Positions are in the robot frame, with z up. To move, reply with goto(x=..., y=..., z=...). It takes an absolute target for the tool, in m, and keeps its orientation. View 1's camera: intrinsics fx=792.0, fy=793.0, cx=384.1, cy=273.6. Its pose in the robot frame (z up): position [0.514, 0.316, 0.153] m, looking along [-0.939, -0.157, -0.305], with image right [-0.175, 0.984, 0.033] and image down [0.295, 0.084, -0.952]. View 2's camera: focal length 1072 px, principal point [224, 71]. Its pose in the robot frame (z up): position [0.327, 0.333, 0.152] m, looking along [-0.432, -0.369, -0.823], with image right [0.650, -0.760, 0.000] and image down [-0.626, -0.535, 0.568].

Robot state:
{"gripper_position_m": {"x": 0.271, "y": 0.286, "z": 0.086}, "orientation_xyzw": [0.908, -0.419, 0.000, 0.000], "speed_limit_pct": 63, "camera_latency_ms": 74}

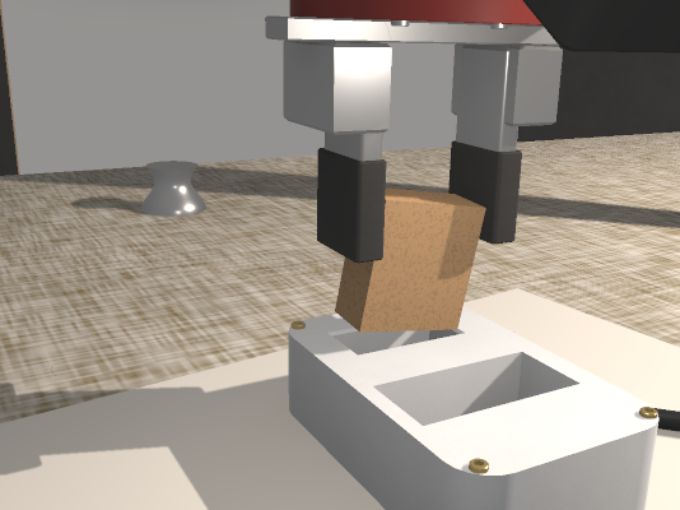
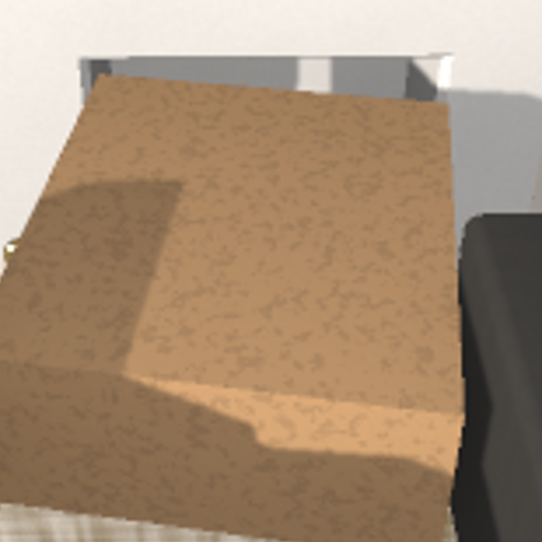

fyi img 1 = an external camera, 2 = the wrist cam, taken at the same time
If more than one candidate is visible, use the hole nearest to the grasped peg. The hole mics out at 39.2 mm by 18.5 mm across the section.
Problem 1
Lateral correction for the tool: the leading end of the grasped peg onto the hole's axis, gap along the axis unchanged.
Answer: goto(x=0.271, y=0.286, z=0.086)
